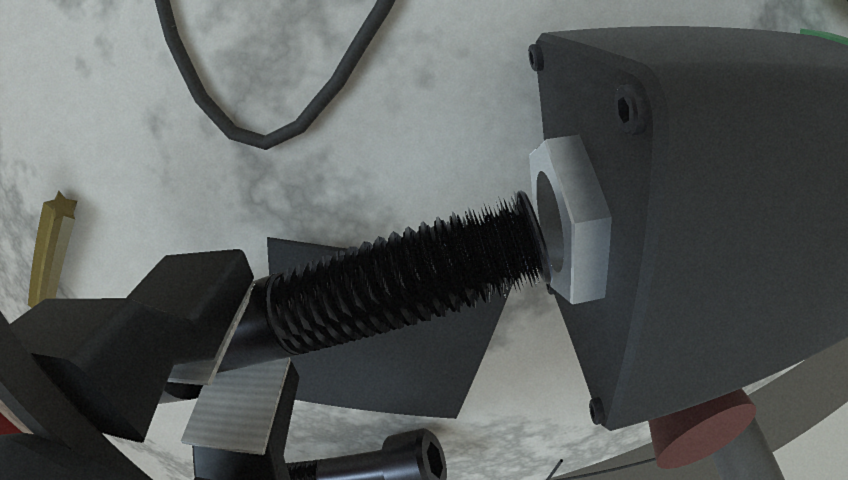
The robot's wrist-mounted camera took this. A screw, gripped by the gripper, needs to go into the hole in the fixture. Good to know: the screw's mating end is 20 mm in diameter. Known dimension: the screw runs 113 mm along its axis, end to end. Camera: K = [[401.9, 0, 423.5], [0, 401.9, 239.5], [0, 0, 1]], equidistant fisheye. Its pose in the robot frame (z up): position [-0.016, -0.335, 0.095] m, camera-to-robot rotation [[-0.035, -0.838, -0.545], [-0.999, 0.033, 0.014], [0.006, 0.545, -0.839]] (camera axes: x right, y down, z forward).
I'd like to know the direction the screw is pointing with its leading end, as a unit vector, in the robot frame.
[0.33, -0.95, -0.01]
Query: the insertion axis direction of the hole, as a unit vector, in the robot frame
[0.17, -0.99, 0.00]
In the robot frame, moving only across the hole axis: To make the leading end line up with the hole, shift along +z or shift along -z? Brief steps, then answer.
Move down in the image ≈ -2.3 mm, along [-0.82, -0.14, 0.56]
Move farther from the camera ≈ -0.2 mm, along [-0.55, -0.09, -0.83]
z: -2.3 × 0.56 + -0.2 × -0.83 = -1.1 mm
Answer: -z
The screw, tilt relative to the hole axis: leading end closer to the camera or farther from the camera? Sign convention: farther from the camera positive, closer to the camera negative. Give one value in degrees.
-5
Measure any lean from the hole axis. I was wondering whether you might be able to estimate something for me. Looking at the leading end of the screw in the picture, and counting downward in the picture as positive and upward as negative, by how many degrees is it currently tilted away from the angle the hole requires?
-8°
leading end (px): (538, 235)
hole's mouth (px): (549, 222)
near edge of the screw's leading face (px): (543, 236)
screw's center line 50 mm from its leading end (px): (313, 306)
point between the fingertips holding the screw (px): (234, 324)
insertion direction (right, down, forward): [0.98, -0.17, -0.10]
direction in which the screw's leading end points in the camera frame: [0.93, -0.31, -0.18]
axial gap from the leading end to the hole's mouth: 2.6 mm
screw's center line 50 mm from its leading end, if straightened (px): (297, 276)
